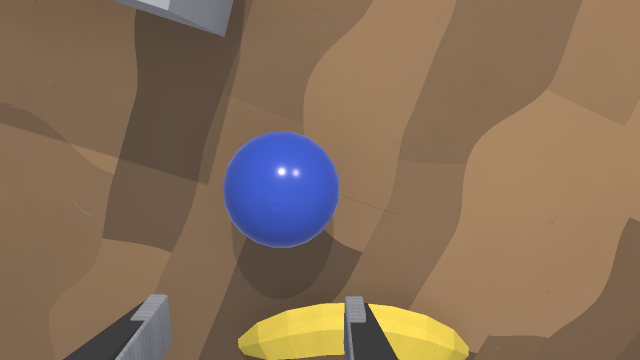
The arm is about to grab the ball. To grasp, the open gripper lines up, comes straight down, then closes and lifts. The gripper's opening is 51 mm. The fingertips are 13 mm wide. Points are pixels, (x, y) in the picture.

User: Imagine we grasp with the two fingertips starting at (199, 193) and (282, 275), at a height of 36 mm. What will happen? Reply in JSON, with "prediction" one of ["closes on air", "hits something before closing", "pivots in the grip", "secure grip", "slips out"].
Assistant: {"prediction": "slips out"}
